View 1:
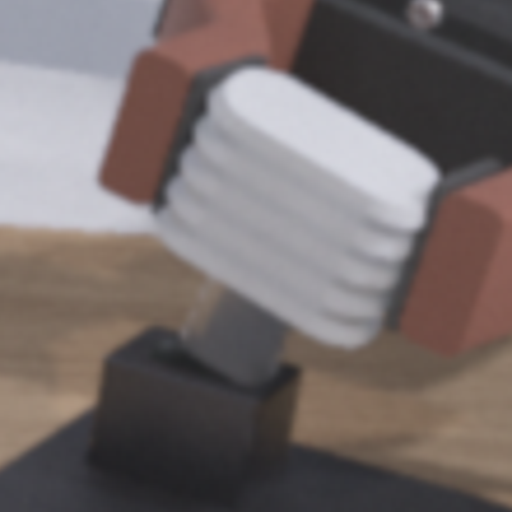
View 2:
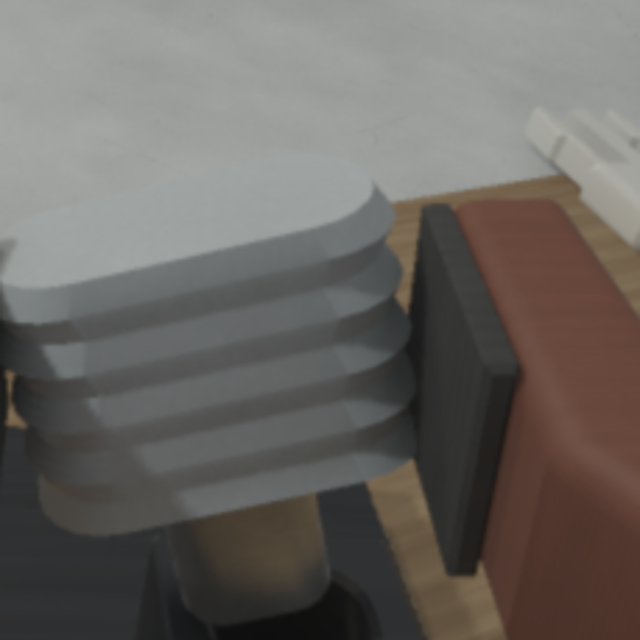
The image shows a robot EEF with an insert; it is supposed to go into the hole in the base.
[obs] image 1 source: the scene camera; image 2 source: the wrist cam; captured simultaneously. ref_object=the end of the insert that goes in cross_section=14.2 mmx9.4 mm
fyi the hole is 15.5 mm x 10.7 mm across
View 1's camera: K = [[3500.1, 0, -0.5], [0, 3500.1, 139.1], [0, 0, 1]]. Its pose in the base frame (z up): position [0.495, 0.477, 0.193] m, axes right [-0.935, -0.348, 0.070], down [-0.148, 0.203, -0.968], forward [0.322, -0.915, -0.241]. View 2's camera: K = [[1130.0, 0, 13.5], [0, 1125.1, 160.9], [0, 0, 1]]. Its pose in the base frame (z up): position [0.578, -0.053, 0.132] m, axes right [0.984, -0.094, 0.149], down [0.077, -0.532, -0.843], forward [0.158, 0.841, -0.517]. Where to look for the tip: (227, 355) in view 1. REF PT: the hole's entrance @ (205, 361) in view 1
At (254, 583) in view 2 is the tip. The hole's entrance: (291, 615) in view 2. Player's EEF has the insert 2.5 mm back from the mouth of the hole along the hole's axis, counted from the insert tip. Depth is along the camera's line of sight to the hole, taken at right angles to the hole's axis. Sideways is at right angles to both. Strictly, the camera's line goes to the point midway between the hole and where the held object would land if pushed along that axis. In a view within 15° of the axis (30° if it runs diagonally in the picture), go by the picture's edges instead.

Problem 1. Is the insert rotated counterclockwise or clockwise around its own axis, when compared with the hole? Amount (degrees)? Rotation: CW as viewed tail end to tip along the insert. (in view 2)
0°
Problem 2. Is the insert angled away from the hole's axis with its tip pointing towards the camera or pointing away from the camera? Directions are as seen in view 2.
towards
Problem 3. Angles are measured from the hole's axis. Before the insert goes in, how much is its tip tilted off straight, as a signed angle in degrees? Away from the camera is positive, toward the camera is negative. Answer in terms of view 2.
-3°
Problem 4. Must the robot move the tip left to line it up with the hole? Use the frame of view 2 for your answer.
no
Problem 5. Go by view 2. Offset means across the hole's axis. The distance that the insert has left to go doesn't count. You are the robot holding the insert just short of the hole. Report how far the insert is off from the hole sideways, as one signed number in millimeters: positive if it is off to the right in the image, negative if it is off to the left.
-4 mm
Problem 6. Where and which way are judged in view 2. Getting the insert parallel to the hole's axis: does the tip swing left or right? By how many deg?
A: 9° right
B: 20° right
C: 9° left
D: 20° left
D
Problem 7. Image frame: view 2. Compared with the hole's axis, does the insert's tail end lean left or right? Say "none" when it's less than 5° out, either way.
left
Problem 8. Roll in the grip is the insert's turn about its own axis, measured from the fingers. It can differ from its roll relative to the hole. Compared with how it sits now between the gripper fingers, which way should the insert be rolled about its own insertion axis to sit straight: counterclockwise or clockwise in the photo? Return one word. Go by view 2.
clockwise
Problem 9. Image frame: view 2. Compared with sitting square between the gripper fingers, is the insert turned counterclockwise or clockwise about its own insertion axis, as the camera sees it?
Counterclockwise
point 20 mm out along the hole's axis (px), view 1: (228, 230)
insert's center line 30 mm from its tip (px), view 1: (305, 192)
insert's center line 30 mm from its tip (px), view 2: (196, 316)
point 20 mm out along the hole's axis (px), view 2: (334, 469)
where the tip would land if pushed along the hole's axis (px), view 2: (250, 599)
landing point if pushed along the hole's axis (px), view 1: (224, 371)
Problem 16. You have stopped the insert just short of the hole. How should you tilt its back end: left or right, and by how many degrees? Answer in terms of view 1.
Left, 13°
